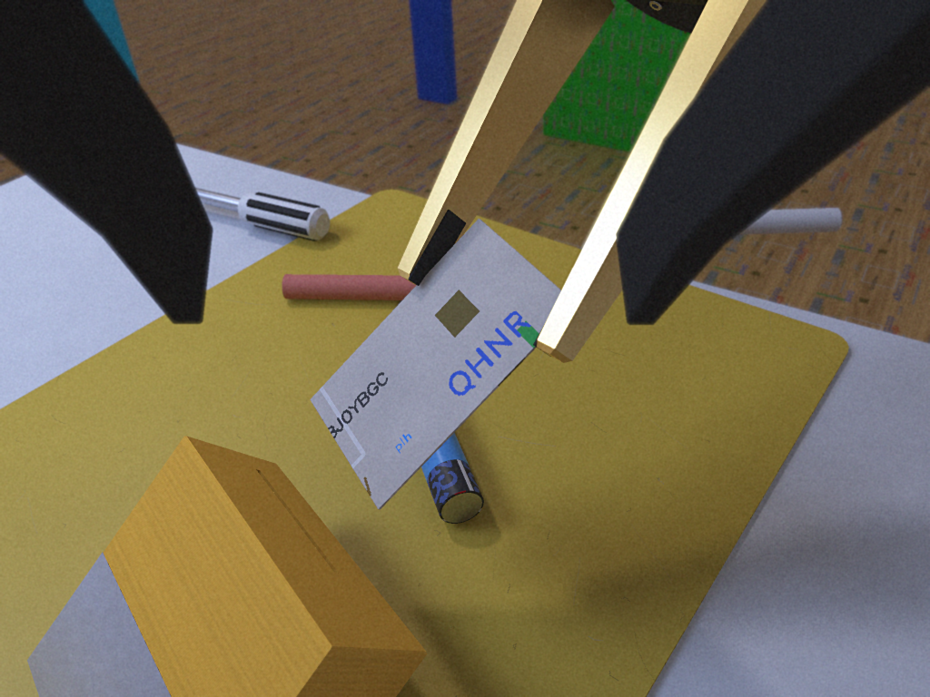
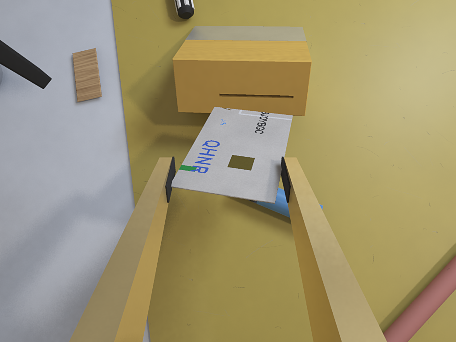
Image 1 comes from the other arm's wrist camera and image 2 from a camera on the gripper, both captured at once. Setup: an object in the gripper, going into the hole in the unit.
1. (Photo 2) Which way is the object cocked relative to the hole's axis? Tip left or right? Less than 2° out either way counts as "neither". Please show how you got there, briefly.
Tip at (252, 111)
50 mm back along its center line: (236, 153)
If it were straight, that would be at (249, 150)
The difference has a component of 12.2 px left
At about 1.76 px/mm, that's 12.2 / 1.76 = 6.9 mm
Its back end leans asin(6.9 / 50) = 8° that way, so its tip points right
Answer: Right
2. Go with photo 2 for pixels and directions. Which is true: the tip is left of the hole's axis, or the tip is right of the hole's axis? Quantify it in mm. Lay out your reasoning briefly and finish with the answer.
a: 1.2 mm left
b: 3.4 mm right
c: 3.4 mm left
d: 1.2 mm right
Tip at (252, 111), hole at (255, 96)
Gap along the axis ≈ 27.6 mm
Pushed straight in, it lands at (254, 94)
Its miss has a component of 1.6 px left
Scale that way ≈ 1.34 px/mm
Offset = 1.6 / 1.34 = 1.2 mm
Answer: a
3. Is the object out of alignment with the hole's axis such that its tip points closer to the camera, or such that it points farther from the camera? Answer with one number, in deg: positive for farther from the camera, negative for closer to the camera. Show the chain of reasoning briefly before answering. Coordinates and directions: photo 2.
If it were straight, the object would be seen about 26° from end-on
It's seen about 30° from end-on
Its back end leans 30 - 26 = 4° farther from the camera, so its tip points closer to the camera
Answer: -4
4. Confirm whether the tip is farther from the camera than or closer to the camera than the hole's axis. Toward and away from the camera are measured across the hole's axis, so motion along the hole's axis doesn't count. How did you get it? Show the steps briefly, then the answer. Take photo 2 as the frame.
Photo 2: tip at (252, 111), hole at (255, 96)
Photo 1: tip at (342, 451), hole at (294, 517)
Let g be the gap along the axis, d the offset away from photo 2's camera, and s the offset to the right in photo 2
s ≈ -1.2 mm
In photo 2 it looks 10.4 mm out along the axis: 0.4 g + 0.92 d + 0.01 s = 10.4
In photo 1 it looks 25.5 mm out along the axis: 0.94 g + 0.24 d + 0.24 s = 25.5
Solving: g = 27.6 mm, d = -0.7 mm
Answer: Closer
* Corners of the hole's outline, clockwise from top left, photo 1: (256, 469), (260, 470), (338, 572), (333, 571)
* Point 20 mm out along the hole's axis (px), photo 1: (329, 468)
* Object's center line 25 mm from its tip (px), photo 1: (394, 396)
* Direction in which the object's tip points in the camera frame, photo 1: [-0.69, 0.72, 0.10]
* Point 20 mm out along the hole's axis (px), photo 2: (254, 107)
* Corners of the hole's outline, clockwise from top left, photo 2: (219, 93), (293, 95), (292, 98), (219, 96)
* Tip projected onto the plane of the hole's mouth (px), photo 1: (294, 519)
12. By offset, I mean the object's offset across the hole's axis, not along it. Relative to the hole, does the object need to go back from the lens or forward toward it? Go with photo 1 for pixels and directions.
Back from the lens, 1.4 mm.
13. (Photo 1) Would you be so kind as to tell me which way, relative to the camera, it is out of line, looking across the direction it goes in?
Toward the camera
